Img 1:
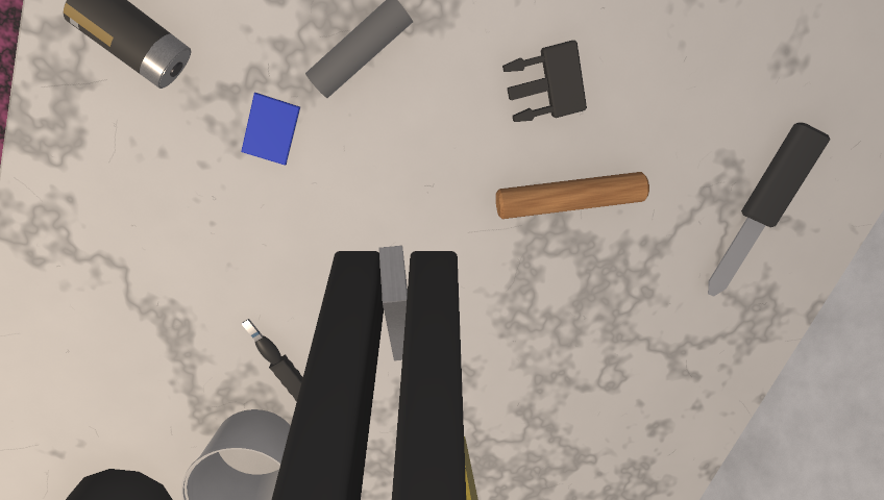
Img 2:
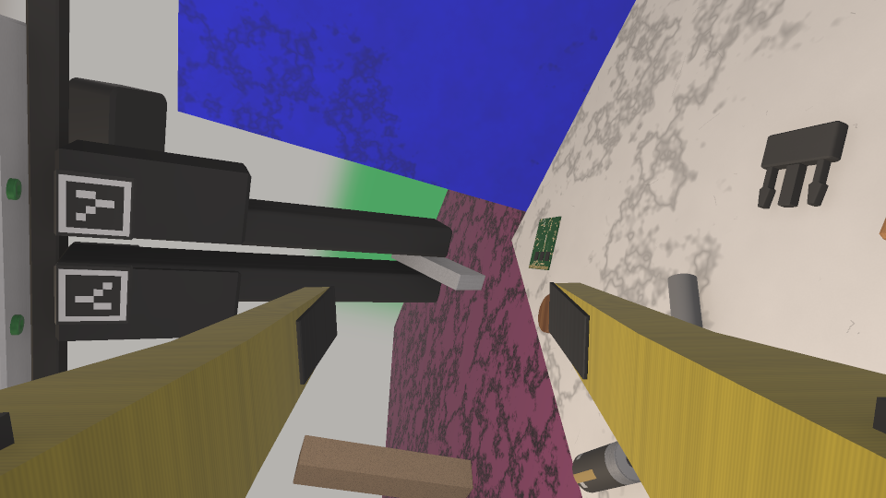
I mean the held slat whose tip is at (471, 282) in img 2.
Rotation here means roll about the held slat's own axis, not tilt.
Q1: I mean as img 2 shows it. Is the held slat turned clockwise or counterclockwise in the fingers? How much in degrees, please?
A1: 7 deg clockwise
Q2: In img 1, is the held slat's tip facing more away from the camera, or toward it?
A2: Away
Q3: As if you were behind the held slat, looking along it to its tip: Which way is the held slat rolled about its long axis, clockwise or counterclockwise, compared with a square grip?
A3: Counterclockwise
